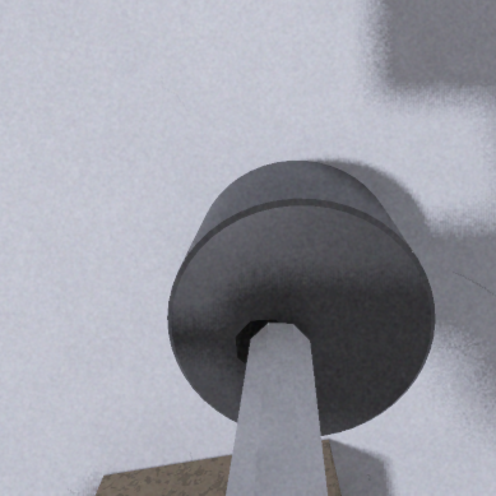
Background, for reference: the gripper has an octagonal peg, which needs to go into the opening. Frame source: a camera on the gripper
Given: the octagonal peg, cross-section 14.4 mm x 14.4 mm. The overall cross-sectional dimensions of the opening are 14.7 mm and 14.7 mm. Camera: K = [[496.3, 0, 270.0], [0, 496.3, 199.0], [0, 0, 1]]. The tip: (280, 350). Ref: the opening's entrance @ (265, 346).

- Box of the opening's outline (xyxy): [235, 319, 294, 371]
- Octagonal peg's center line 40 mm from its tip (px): (277, 457)
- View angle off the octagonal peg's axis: 25°
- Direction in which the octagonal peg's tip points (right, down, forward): [0.03, -0.15, 0.99]
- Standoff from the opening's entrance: 0.0027 m
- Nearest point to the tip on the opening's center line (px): (264, 352)
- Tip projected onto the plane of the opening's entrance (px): (280, 344)

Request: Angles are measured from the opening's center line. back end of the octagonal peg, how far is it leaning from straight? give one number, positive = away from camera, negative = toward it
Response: -7°

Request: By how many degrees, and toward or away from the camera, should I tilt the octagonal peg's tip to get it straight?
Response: 7 degrees, toward the camera.

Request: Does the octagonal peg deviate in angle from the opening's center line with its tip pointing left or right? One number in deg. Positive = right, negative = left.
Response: 0

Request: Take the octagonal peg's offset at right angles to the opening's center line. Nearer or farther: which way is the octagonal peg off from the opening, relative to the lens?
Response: Nearer
